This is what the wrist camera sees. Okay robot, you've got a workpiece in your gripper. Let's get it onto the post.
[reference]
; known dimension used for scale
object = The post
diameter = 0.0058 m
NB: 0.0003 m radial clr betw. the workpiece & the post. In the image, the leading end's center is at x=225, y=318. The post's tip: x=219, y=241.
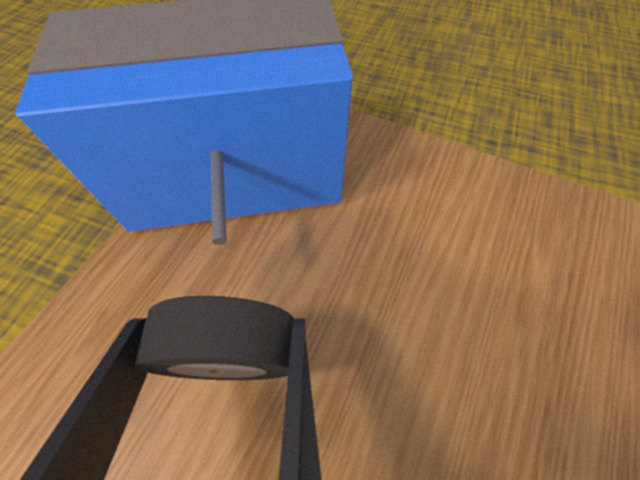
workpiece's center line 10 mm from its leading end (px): x=221, y=344
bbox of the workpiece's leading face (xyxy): [148, 294, 295, 334]
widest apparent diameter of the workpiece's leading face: 147 px
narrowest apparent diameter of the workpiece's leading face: 39 px
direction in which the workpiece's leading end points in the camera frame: [0.00, -0.88, 0.48]
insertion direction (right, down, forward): [-0.16, -0.86, 0.48]
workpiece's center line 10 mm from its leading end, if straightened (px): x=226, y=343
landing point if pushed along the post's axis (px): x=223, y=253

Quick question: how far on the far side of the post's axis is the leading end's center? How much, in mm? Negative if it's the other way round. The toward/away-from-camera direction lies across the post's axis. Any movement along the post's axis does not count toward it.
10.3

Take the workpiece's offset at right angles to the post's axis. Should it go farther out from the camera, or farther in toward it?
Farther in toward the camera, 10.3 mm.

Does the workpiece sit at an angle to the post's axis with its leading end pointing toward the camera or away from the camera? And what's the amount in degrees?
3° toward

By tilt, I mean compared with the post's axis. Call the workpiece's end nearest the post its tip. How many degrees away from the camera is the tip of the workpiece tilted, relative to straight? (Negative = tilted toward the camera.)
-3°

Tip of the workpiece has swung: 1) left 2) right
2
